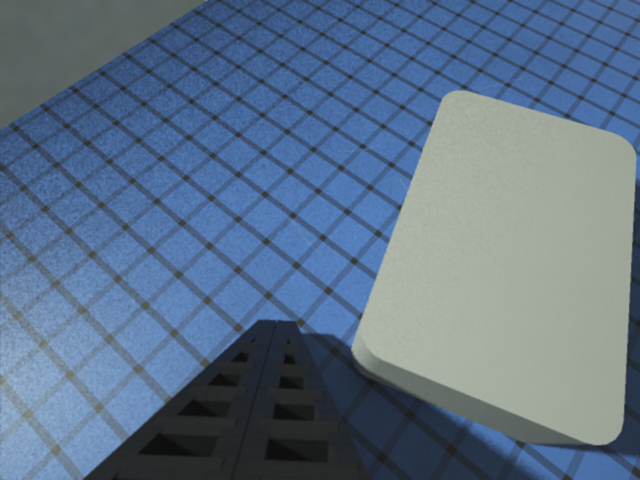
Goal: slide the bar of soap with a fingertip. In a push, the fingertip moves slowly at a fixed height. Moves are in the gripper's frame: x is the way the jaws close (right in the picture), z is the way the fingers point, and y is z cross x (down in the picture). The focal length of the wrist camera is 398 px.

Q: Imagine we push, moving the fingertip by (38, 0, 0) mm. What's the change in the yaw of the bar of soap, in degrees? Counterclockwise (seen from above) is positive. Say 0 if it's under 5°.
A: 18

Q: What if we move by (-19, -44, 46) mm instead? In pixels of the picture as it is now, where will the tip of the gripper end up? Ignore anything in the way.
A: (235, 134)
